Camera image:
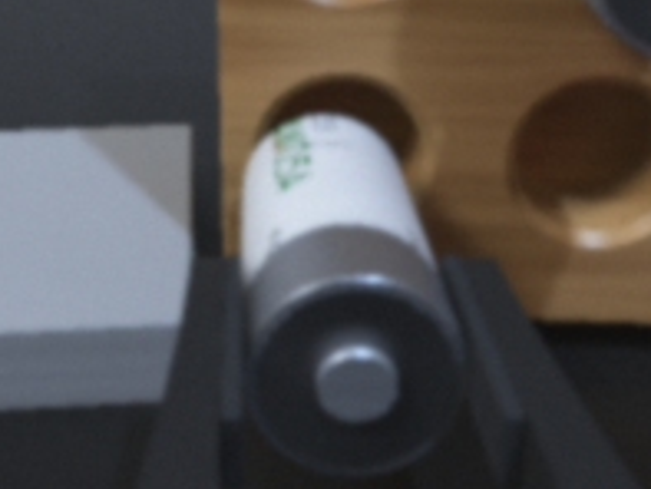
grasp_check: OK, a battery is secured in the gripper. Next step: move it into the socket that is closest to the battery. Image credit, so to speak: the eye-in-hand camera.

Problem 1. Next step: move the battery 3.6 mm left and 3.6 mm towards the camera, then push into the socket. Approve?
No. That move goes the wrong way. Tilt the battery's tail end 5° left, pivoting on its tip. Move the battery 3.6 mm right and 3.6 mm towards the camera. Then push it straight in.
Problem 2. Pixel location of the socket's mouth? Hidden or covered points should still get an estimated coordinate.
(343,158)
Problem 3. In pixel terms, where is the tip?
(321,189)
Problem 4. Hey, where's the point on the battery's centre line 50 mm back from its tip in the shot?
(356,380)
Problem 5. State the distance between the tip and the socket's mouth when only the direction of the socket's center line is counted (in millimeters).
4.1 mm
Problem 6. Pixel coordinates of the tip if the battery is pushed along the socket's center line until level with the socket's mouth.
(322,177)
